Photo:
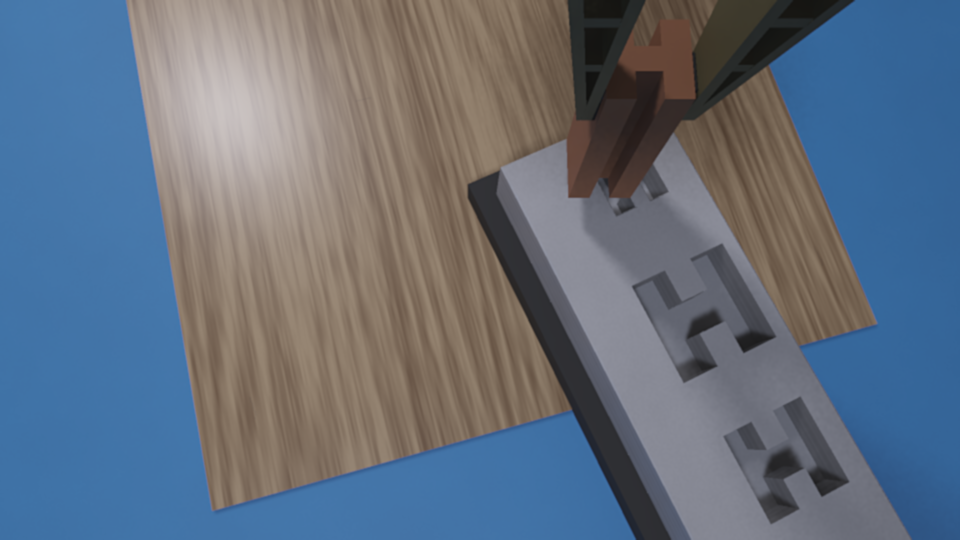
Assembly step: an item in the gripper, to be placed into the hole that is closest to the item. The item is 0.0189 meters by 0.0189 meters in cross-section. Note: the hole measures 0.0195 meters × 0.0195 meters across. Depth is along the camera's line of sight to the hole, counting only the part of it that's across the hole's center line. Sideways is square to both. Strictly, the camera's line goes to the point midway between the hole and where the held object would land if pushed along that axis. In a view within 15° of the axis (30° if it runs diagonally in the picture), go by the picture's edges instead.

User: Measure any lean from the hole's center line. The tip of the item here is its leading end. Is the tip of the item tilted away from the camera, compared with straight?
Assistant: Yes
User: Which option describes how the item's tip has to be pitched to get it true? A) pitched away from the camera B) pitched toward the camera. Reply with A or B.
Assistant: B
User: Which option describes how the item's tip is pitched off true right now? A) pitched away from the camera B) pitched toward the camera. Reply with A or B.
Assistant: A
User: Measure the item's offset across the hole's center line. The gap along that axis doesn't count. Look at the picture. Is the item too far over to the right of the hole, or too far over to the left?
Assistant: left
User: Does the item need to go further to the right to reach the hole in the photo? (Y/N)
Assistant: Y
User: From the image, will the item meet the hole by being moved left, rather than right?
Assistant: No
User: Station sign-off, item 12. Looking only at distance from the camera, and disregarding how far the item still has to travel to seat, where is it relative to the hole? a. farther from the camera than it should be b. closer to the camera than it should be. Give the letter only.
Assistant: b
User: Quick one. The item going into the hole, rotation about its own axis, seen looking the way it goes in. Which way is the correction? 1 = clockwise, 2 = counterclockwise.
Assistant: 2
